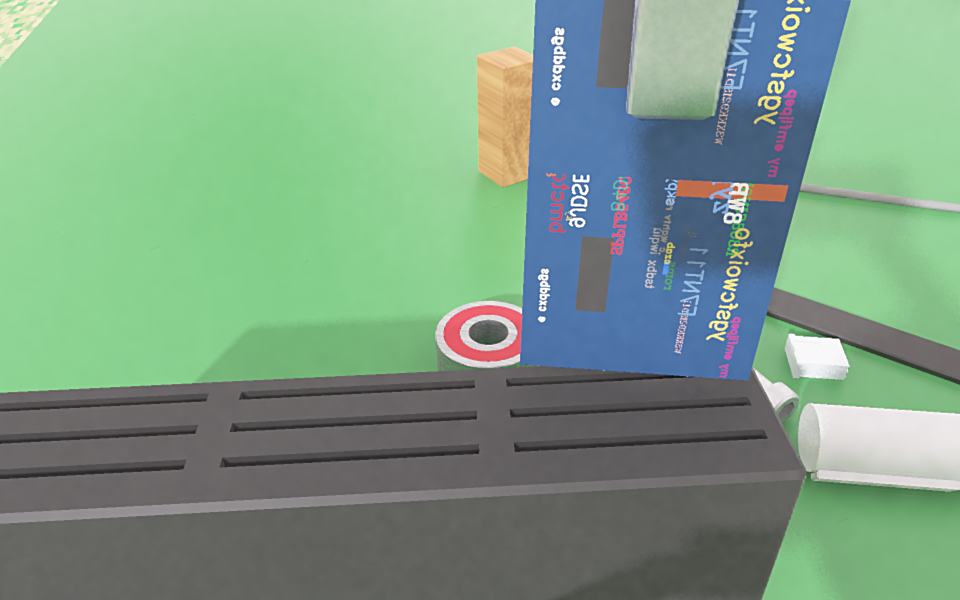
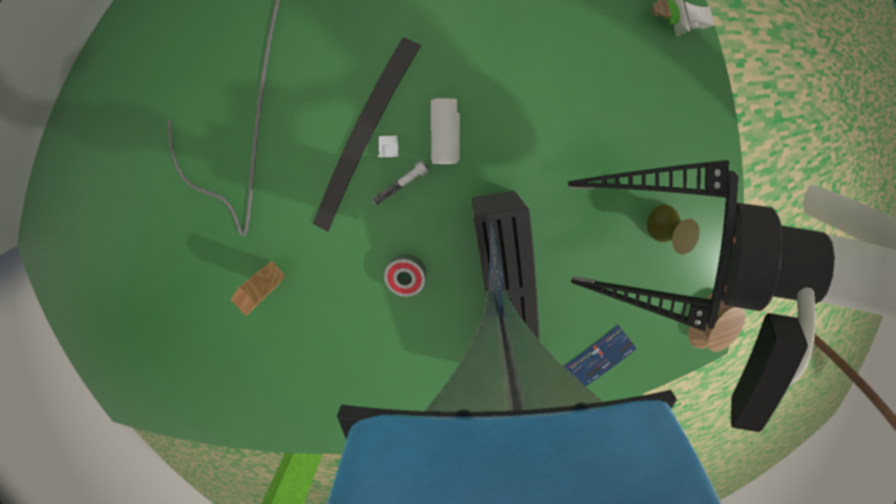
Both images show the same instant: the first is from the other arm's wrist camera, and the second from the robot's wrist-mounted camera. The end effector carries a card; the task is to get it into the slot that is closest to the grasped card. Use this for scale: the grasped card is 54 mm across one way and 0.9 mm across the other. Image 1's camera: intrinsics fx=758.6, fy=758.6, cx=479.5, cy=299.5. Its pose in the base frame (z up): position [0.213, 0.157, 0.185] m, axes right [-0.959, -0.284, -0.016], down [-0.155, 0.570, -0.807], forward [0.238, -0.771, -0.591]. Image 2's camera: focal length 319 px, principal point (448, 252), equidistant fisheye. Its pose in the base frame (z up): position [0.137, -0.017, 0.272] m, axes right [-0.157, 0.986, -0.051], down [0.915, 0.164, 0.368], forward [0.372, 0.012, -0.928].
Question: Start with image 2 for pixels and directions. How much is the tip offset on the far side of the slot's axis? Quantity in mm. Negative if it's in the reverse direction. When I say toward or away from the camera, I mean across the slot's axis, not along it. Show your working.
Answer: Image 2: tip at (490, 256), slot at (489, 258)
Image 1: tip at (632, 371), slot at (621, 376)
Let g be the gap along the axis, d the offset away from image 2's camera, and s the offset to the right in image 2
s ≈ 1.0 mm
In image 2 it looks -1.1 mm out along the axis: 0.39 g + 0.92 d - 0.01 s = -1.1
In image 1 it looks 1.6 mm out along the axis: 0.75 g - 0.21 d - 0.63 s = 1.6
Solving: g = 2.4 mm, d = -2.2 mm
Answer: -2.2
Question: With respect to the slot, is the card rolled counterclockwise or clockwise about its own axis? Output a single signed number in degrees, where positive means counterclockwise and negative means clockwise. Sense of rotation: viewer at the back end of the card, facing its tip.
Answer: -9
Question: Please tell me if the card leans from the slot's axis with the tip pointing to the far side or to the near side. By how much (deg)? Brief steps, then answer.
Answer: If it were straight, the card would be seen about 23° from end-on
It's seen about 22° from end-on
Its back end leans 23 - 22 = 1° to the near side, so its tip points to the far side
Answer: 1° to the far side
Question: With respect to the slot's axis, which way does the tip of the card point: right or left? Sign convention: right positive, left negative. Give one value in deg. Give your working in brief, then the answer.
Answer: Tip at (490, 256)
50 mm back along its center line: (494, 288)
If it were straight, that would be at (496, 290)
The difference has a component of 1.9 px left
At about 1.76 px/mm, that's 1.9 / 1.76 = 1.1 mm
Its back end leans asin(1.1 / 50) = 1° that way, so its tip points right
Answer: 1
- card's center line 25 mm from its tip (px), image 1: (645, 284)
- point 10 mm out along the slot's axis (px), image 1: (625, 344)
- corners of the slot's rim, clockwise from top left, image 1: (505, 378), (733, 367), (737, 375), (506, 386)
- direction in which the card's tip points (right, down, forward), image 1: [0.00, 0.82, 0.57]
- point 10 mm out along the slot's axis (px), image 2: (490, 263)
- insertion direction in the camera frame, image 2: [0.05, -0.37, 0.93]
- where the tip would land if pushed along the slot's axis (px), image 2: (490, 255)
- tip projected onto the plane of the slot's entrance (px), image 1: (631, 379)
